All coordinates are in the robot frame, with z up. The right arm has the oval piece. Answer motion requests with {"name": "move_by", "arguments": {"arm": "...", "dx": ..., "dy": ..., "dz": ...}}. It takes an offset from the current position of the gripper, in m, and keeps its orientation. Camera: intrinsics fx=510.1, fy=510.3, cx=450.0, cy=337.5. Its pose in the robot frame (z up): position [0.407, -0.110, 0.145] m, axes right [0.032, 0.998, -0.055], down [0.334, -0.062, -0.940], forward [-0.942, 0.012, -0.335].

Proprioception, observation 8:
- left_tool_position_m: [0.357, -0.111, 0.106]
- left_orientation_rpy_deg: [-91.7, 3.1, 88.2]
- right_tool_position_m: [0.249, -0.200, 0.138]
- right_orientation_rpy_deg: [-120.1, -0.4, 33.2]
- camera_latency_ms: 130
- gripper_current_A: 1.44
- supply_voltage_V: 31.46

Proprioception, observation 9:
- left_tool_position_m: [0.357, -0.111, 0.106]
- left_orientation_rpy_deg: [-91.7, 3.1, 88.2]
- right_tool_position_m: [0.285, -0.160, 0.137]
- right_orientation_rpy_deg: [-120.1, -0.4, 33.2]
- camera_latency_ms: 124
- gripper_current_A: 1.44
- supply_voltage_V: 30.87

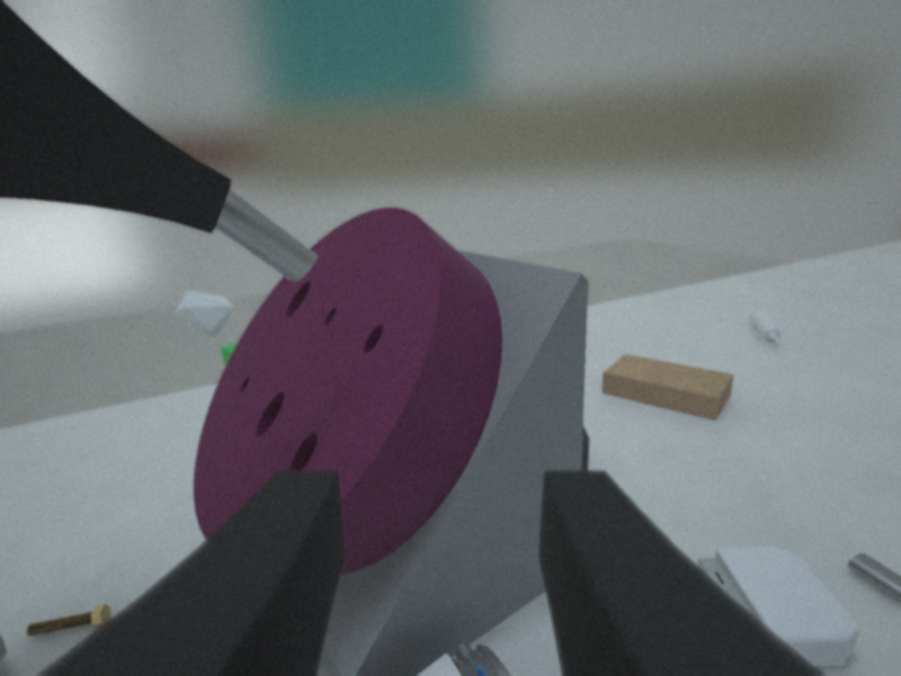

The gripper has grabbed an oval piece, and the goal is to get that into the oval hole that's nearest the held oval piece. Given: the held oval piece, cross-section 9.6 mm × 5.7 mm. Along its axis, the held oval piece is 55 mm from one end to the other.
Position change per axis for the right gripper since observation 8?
[0.036, 0.040, -0.001]

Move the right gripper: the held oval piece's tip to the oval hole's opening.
{"name": "move_by", "arguments": {"arm": "right", "dx": -0.011, "dy": 0.014, "dz": -0.024}}
